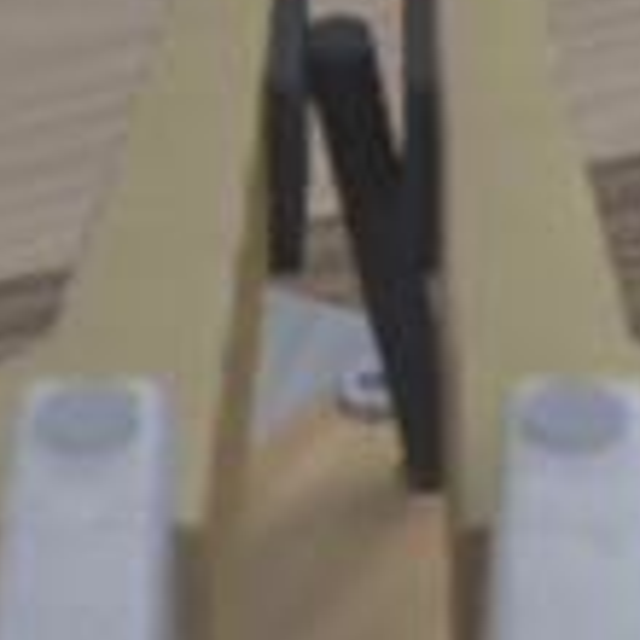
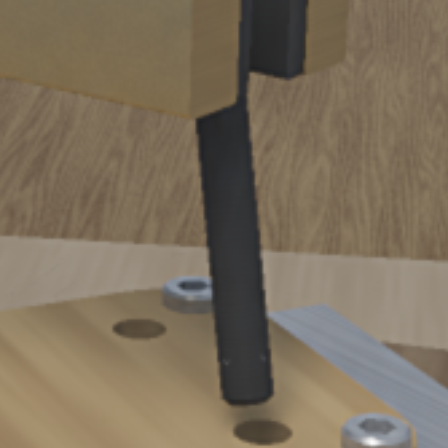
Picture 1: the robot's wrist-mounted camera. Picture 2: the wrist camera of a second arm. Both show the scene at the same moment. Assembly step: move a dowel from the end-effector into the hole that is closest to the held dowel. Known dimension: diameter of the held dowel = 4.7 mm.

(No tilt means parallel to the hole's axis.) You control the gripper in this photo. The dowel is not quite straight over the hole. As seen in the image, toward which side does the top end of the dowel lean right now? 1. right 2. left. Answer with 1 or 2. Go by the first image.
2
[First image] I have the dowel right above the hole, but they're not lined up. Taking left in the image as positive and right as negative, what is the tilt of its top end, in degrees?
9°
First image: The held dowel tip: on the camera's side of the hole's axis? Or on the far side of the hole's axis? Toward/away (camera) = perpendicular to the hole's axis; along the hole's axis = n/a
camera's side
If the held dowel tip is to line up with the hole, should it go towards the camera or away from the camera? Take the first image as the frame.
away
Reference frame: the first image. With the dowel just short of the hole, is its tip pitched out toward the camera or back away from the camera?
Back away from the camera
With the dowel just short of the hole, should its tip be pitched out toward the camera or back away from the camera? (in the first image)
Out toward the camera
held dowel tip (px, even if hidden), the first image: (434, 454)
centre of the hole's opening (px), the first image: (427, 473)
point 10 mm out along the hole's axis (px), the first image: (428, 362)
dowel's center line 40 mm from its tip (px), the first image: (340, 58)
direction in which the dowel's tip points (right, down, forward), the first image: [0.16, 0.76, 0.63]
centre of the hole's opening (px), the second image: (262, 432)
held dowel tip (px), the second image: (248, 402)
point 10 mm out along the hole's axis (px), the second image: (267, 328)
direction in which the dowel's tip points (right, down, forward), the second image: [0.10, 0.98, 0.15]
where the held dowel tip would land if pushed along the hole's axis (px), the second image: (247, 429)
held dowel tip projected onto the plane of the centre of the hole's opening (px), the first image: (434, 483)
